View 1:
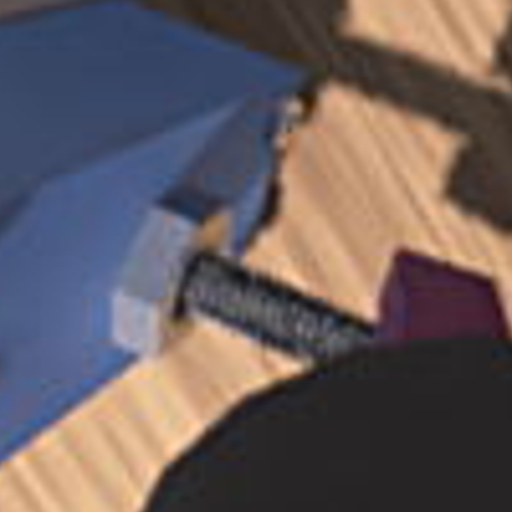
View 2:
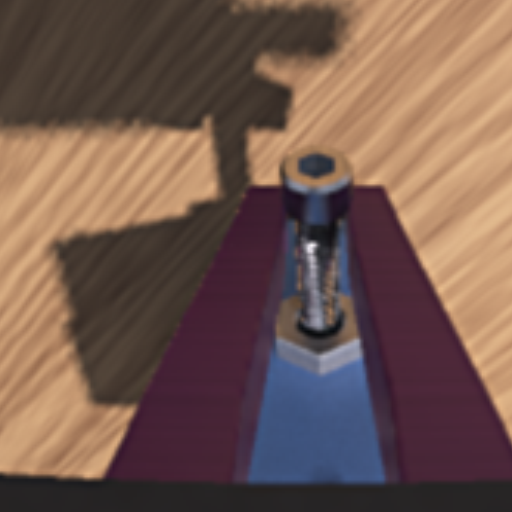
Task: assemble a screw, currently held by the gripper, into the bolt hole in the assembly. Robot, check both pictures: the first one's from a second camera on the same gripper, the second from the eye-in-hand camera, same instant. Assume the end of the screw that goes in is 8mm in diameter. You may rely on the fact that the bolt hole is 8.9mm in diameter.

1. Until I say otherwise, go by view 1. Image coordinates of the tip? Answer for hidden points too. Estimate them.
(200, 281)
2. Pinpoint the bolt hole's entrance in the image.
(195, 283)
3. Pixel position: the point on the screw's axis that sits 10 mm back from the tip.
(281, 317)
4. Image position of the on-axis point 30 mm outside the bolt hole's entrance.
(445, 395)
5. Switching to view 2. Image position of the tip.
(319, 315)
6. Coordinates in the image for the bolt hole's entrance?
(320, 319)
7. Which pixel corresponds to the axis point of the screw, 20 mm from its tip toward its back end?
(318, 242)
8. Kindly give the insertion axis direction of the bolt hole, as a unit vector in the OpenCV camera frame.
[0.01, 0.74, 0.67]
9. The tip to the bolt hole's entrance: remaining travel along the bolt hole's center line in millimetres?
0.2 mm
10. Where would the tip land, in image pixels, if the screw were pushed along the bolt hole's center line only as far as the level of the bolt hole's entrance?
(319, 315)
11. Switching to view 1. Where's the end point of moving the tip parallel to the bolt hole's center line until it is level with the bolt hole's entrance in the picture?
(198, 280)
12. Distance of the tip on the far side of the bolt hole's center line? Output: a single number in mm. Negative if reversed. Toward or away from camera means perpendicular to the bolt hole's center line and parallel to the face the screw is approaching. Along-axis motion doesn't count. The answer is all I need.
0.8
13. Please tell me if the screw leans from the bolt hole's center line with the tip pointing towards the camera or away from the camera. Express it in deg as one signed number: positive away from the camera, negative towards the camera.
1
